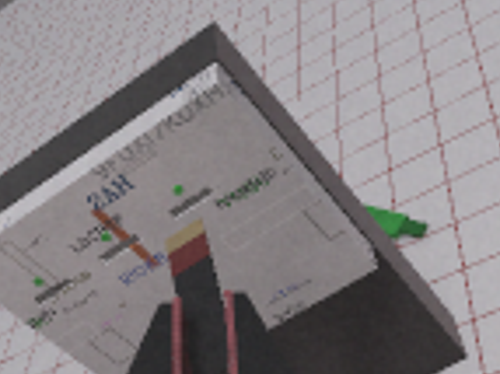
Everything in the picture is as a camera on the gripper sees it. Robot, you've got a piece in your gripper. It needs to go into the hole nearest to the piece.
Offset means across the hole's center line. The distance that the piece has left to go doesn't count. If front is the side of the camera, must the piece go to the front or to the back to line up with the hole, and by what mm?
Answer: To the back, 2 mm.
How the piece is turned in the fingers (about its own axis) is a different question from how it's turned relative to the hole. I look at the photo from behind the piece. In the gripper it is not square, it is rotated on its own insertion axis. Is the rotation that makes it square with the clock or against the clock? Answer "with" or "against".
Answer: with
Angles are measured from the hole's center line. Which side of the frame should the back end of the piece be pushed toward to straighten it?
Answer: Left
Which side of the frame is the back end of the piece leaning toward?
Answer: Right
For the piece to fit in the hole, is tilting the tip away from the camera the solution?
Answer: Yes
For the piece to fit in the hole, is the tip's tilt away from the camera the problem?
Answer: No
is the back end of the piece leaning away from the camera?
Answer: yes
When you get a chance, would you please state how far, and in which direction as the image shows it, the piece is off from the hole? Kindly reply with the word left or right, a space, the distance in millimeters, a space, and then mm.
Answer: left 2 mm
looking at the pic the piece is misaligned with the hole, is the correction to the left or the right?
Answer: to the right
